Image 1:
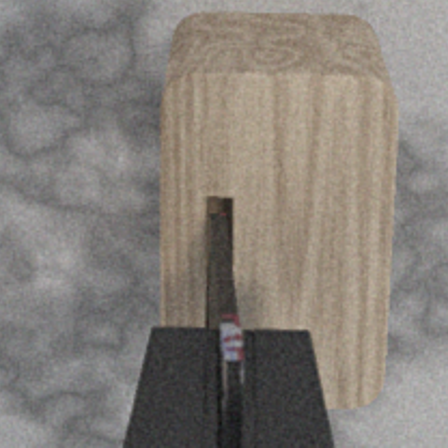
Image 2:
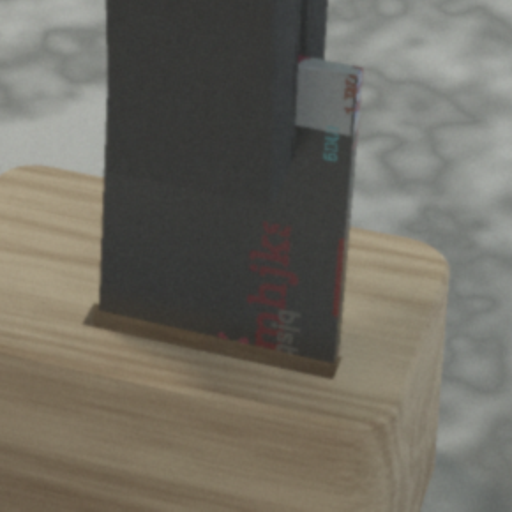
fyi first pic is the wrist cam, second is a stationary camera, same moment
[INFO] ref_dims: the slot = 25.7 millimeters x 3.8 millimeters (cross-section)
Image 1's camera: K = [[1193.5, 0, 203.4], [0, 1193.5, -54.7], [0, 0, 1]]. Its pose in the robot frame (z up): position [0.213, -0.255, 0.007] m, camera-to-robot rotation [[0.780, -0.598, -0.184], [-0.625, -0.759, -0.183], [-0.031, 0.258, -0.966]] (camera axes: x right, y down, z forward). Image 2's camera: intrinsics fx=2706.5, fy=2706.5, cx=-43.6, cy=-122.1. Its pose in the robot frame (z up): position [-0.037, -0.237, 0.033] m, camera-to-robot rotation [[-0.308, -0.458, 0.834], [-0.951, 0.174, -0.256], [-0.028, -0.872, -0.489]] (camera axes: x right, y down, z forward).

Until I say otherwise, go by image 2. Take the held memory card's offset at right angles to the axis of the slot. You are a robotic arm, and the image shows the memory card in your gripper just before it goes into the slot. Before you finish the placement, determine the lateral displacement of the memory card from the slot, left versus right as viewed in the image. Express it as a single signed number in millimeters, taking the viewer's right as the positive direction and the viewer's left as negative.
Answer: +0.6 mm
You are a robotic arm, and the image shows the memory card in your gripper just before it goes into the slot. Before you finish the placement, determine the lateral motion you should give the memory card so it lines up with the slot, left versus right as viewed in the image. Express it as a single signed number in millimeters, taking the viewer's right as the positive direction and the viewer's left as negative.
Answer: -0.6 mm
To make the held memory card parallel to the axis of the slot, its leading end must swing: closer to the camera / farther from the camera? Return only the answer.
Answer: farther
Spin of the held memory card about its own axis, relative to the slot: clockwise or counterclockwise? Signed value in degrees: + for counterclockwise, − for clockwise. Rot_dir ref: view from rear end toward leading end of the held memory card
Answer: 0
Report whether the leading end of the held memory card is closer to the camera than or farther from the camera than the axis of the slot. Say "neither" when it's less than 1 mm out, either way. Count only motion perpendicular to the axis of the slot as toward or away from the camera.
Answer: neither
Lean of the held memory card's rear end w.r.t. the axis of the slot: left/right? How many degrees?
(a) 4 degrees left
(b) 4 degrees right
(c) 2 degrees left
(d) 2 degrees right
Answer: d
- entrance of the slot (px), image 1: (219, 282)
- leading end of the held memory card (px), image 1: (217, 292)
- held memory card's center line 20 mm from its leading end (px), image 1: (225, 385)
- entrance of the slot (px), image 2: (210, 340)
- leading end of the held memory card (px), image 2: (217, 332)
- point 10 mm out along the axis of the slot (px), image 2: (212, 259)
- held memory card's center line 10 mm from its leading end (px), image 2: (222, 246)
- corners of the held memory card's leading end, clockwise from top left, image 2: (104, 300), (339, 353), (334, 365), (98, 311)
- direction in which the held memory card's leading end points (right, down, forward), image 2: [-0.01, 0.90, 0.43]
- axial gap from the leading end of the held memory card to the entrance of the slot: 1.4 mm
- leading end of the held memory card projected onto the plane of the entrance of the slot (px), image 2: (217, 343)
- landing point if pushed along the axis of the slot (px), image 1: (217, 287)
